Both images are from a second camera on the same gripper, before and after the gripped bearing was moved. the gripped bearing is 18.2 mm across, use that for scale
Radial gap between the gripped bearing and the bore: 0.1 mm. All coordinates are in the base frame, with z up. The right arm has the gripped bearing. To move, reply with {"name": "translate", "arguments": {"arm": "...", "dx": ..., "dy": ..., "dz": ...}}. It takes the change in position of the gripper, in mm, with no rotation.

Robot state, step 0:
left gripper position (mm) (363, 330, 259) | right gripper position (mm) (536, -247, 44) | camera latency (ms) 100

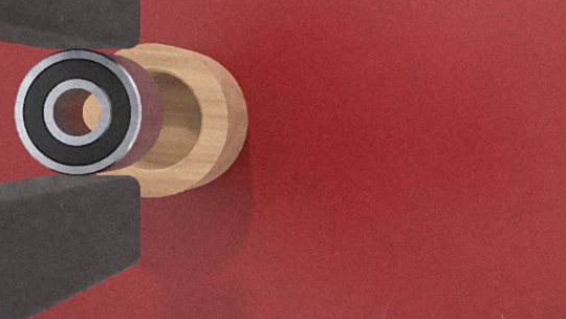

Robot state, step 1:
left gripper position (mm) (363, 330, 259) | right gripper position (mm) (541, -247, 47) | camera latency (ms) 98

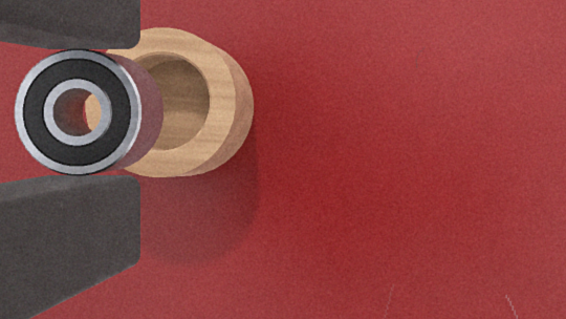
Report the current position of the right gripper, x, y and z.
(541, -247, 47)
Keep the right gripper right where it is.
{"name": "translate", "arguments": {"arm": "right", "dx": 0, "dy": 0, "dz": 0}}
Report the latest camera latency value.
98 ms
